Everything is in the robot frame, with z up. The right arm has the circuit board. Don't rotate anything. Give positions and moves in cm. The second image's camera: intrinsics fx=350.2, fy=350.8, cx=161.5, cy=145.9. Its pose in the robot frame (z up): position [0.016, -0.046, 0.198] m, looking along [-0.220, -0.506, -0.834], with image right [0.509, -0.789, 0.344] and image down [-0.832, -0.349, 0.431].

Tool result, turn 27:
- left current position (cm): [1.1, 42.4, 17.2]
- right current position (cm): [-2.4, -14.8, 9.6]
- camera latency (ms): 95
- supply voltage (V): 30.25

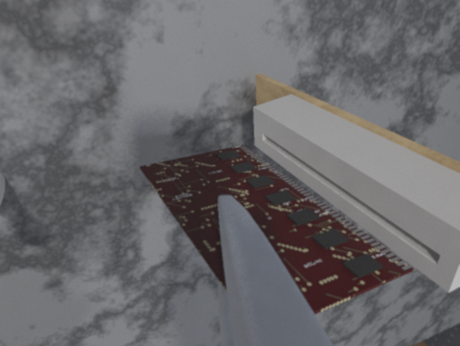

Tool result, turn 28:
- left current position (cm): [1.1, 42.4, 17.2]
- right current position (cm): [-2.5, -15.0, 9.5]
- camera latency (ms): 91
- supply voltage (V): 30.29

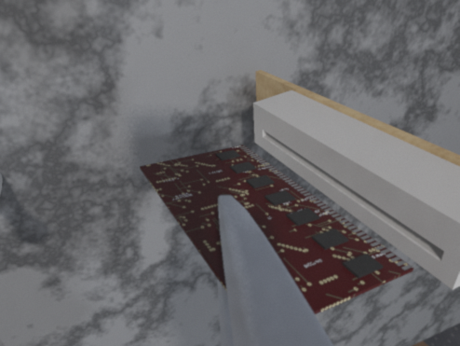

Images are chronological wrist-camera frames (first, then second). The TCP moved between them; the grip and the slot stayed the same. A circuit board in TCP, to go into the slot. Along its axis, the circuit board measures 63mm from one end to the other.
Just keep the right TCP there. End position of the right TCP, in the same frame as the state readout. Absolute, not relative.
[-2.5, -15.0, 9.5]

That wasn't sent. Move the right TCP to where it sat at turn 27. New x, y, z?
[-2.4, -14.8, 9.6]

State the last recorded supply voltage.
30.29 V
